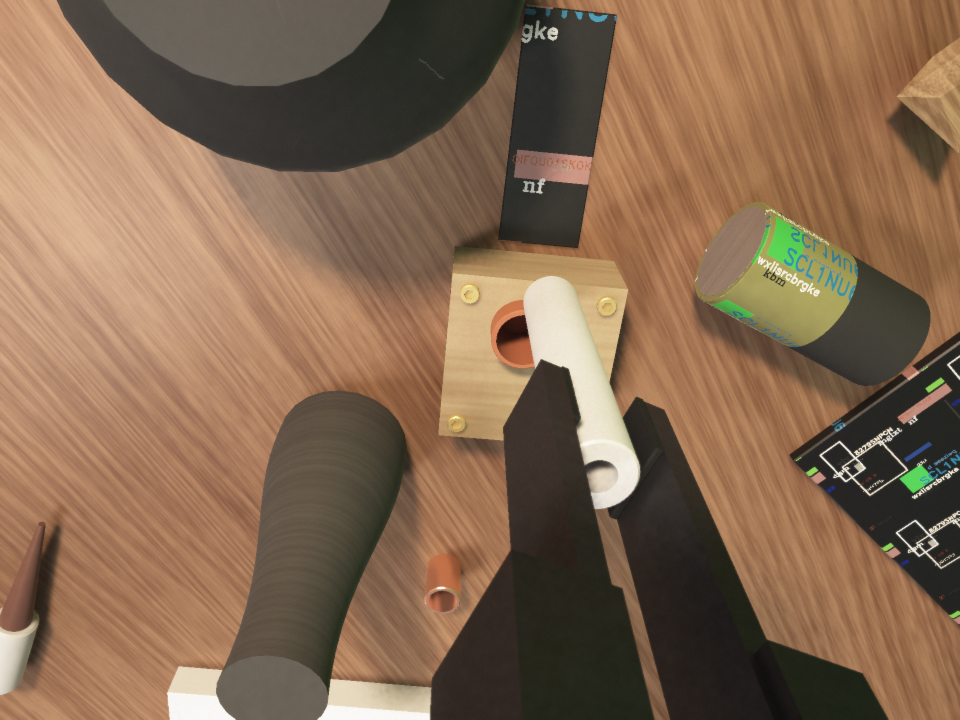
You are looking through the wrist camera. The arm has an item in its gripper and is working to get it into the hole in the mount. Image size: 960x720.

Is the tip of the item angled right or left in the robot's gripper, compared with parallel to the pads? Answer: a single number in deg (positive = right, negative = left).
0
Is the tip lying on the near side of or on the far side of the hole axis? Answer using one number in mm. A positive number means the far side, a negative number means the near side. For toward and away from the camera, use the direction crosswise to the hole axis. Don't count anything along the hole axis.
-11.3
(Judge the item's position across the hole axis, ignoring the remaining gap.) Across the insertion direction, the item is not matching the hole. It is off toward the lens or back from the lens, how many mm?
Toward the lens, 11.3 mm.
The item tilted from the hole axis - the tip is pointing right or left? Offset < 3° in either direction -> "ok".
ok
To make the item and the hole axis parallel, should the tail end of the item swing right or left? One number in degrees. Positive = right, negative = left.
-1
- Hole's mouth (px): (523, 340)
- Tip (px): (550, 301)
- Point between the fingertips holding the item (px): (582, 415)
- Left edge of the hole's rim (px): (496, 345)
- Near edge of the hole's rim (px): (518, 315)
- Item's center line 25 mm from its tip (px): (560, 339)
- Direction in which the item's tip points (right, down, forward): [-0.02, -0.45, 0.90]
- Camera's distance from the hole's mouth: 21.6 cm
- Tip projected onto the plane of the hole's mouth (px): (549, 299)
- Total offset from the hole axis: 14.7 mm
